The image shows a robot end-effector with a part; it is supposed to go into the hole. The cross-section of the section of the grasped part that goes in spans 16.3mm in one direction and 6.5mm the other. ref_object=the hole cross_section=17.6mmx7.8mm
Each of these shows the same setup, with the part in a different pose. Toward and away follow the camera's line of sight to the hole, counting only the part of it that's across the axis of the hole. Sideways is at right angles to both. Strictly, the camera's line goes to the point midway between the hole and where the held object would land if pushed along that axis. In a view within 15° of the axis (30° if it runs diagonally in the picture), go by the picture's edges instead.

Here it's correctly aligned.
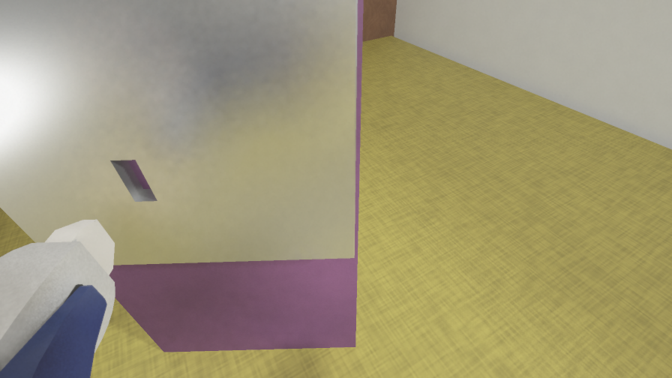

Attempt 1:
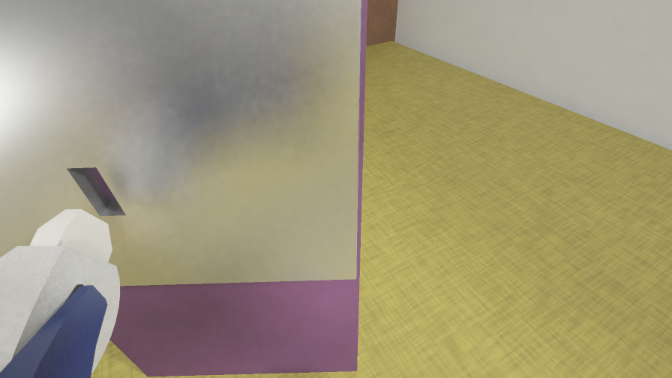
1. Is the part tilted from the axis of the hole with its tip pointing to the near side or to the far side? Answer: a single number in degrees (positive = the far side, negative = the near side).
-16
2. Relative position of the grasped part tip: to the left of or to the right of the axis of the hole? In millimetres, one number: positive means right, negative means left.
+1.8
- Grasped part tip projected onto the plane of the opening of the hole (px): (104, 196)
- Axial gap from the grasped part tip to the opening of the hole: 8.1 mm

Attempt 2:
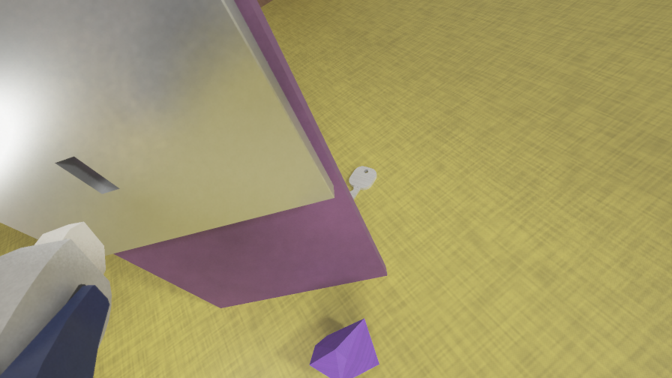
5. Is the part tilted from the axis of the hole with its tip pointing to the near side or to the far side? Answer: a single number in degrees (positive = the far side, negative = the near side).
+13
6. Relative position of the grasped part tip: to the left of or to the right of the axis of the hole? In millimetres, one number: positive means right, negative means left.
+6.4
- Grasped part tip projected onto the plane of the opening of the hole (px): (119, 167)
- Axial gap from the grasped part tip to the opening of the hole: 25.6 mm

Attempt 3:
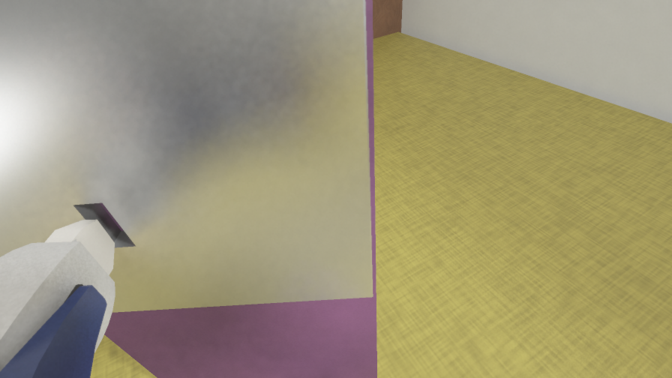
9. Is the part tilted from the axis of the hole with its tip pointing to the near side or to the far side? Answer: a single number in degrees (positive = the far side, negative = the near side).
0
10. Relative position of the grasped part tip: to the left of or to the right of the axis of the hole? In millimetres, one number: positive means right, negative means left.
-0.7
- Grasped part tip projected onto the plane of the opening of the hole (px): (99, 231)
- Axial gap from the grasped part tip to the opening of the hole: 0.2 mm

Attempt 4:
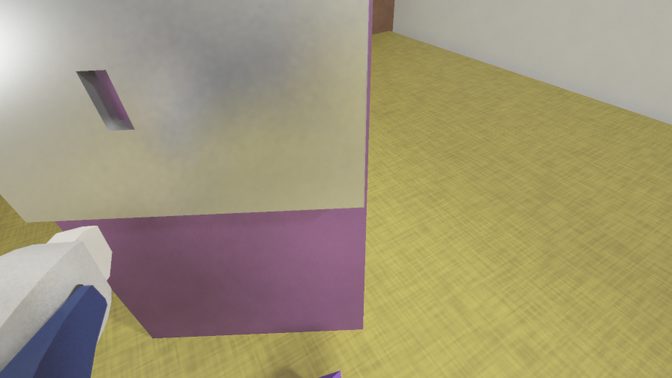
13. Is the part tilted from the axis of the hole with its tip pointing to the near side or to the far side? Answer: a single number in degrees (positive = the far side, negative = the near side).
+7
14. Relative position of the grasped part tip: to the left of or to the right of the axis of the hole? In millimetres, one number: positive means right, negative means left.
+20.8
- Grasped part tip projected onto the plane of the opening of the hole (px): (135, 187)
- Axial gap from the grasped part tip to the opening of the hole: 23.1 mm

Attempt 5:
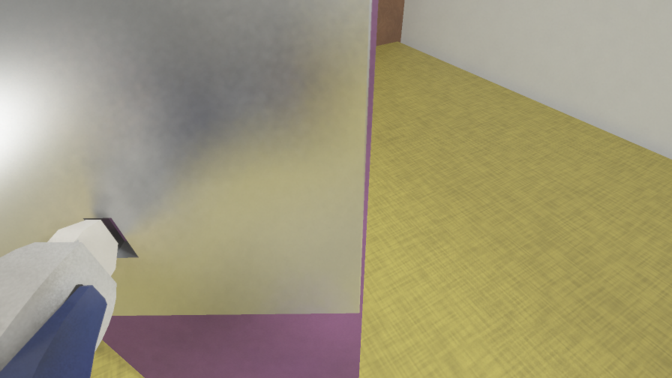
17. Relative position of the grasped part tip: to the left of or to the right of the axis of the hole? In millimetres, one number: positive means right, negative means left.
-3.1
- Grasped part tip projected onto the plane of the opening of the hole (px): (105, 228)
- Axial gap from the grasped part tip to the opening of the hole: 1.3 mm

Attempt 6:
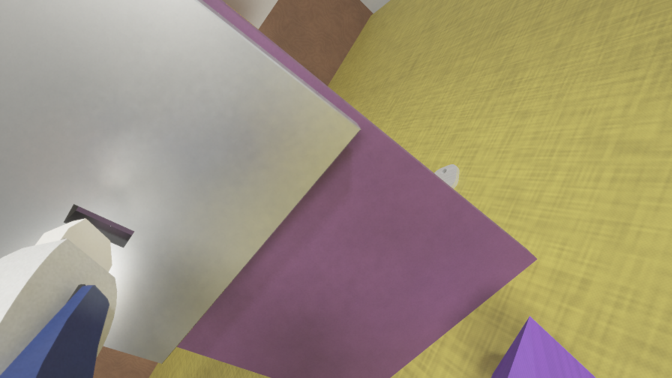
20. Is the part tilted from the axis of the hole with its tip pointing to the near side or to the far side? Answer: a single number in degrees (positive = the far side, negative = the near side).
-11
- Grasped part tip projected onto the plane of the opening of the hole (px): (107, 213)
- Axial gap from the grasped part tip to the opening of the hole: 9.0 mm

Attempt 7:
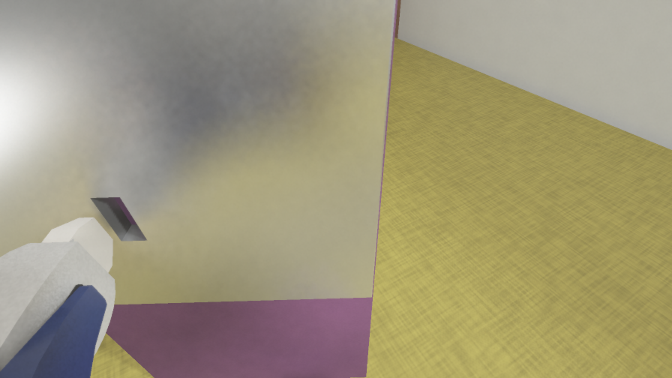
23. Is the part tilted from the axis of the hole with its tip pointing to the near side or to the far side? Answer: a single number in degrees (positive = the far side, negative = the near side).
-2
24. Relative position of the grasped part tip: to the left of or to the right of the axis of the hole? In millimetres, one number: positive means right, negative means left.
-3.6
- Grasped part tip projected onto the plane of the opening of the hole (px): (101, 222)
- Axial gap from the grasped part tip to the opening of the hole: 2.6 mm
